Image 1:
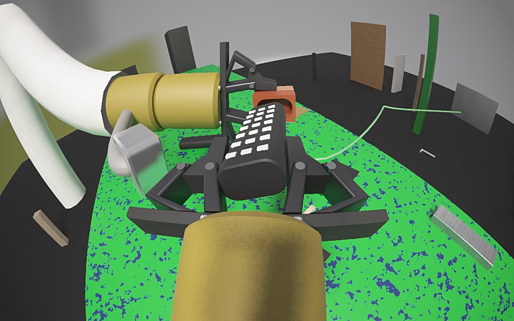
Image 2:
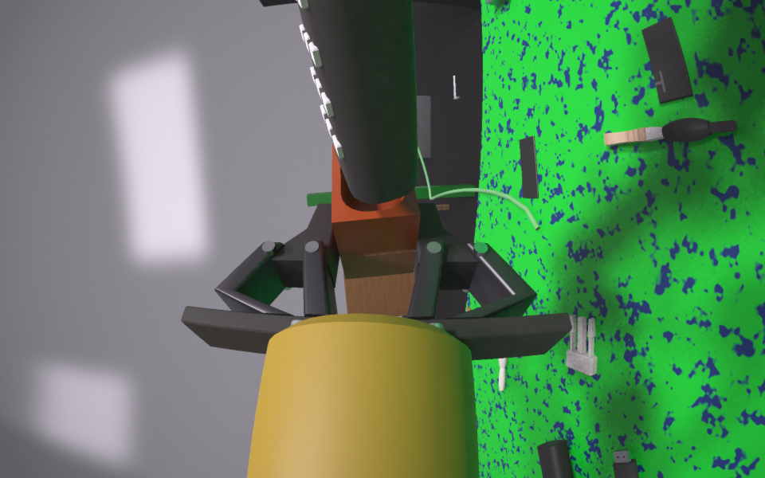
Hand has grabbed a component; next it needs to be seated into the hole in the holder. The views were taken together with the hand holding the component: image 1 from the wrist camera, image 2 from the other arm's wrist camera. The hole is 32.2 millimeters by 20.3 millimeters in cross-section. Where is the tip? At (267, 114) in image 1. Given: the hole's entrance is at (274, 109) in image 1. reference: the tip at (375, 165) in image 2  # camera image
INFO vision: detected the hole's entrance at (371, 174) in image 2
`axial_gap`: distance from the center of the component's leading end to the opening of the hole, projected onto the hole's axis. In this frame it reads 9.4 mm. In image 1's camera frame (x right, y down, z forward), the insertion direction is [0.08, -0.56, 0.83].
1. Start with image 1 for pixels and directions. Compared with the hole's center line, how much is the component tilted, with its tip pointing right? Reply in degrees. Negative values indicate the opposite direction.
2.5
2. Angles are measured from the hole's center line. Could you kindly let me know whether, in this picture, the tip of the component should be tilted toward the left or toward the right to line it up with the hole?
The tip should be tilted toward the left.
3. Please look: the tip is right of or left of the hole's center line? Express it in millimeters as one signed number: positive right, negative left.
-6
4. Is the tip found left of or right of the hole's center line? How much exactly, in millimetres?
Left, 6 mm
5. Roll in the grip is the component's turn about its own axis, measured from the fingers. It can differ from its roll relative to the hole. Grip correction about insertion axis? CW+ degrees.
+15.9°
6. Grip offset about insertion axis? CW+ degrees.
-15.9°
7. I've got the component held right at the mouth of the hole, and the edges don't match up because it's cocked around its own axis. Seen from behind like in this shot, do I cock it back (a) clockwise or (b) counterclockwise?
a
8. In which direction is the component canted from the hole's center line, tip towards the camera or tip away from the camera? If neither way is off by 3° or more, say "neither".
Away
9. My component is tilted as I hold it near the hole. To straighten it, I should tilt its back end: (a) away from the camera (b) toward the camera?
a
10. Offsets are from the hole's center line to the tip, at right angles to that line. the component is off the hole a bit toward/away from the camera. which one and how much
away, 2 mm
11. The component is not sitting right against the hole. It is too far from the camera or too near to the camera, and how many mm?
Too far from the camera, by 2 mm.
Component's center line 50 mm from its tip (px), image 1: (261, 137)
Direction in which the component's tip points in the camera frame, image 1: [0.12, -0.49, 0.86]
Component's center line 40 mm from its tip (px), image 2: (354, 35)
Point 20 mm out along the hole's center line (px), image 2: (367, 123)
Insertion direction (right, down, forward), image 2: [0.02, 0.59, 0.81]
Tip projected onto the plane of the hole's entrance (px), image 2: (376, 187)
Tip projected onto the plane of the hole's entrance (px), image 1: (267, 111)
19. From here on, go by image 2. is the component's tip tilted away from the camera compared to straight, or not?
yes
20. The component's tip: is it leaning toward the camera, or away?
away
